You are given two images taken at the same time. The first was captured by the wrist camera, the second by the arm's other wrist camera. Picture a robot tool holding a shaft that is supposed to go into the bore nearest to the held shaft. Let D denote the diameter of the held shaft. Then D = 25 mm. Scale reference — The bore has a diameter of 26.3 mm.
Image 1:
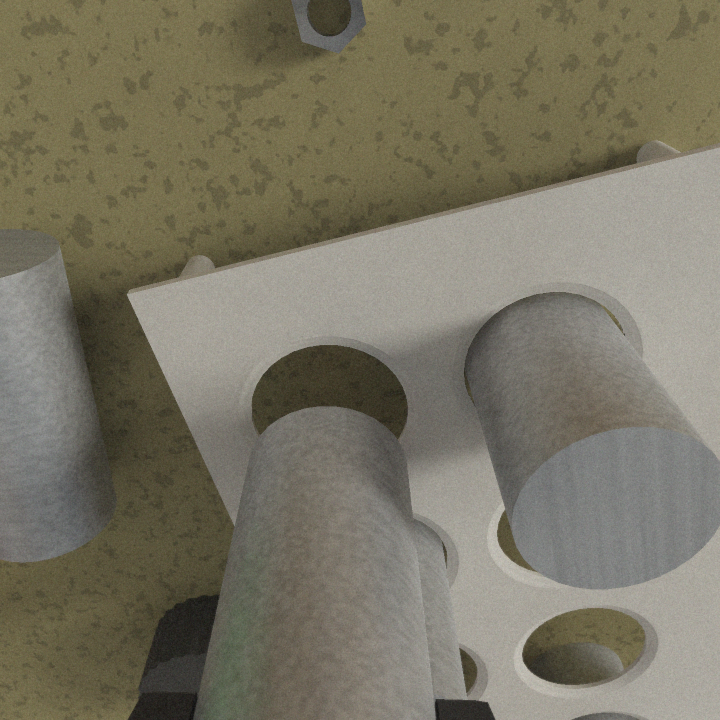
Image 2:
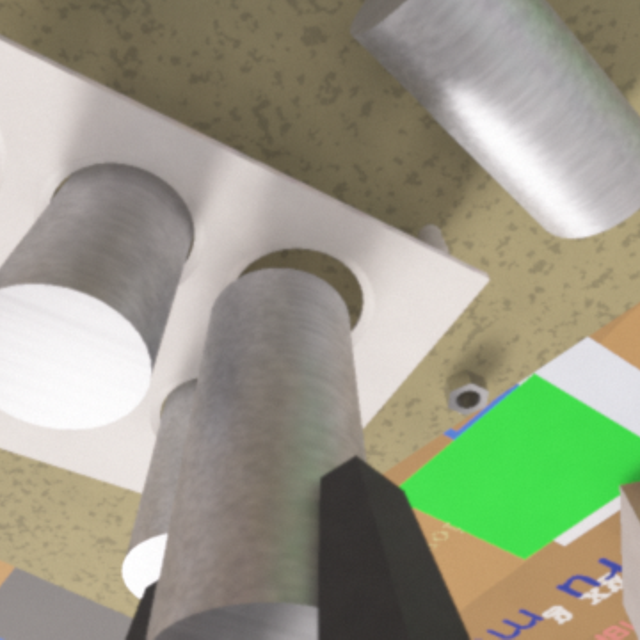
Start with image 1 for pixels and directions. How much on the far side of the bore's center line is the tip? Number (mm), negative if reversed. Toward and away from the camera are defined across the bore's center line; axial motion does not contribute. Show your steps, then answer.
Image 1: tip at (328, 472), bore at (329, 417)
Image 2: tip at (279, 326), bore at (297, 307)
Let g be the gap along the axis, d the offset away from image 1's camera, and s the offset to the right in image 1
s ≈ 0.2 mm
In image 1 it looks 8.7 mm out along the axis: 0.57 g + 0.82 d = 8.7
In image 2 it looks 3.2 mm out along the axis: 0.61 g - 0.57 d + 0.55 s = 3.2
Solving: g = 9.1 mm, d = 4.3 mm
Answer: 4.3
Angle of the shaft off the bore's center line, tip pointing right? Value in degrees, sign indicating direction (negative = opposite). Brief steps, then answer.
Tip at (328, 472)
30 mm back along its center line: (320, 633)
If it were straight, that would be at (320, 633)
The difference has a component of 0.3 px left
At about 8.42 px/mm, that's 0.3 / 8.42 = 0.0 mm
Its back end leans asin(0.0 / 30) = 0° that way
Answer: 0
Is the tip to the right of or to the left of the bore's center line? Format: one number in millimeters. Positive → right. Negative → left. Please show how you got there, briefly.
Tip at (328, 472), bore at (329, 417)
Gap along the axis ≈ 9.1 mm
Pushed straight in, it lands at (329, 438)
Its miss has a component of 1.1 px right
Scale that way ≈ 5.96 px/mm
Offset = 1.1 / 5.96 = 0.2 mm
Answer: 0.2
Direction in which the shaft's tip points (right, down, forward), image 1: [-0.01, -0.49, 0.87]
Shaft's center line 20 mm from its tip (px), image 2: (276, 412)
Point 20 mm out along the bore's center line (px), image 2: (297, 382)
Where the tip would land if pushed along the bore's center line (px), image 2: (280, 295)
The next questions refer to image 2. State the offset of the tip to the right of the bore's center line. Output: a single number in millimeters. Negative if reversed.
-3.2
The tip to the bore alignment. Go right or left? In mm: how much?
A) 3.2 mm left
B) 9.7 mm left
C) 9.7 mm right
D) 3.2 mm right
D
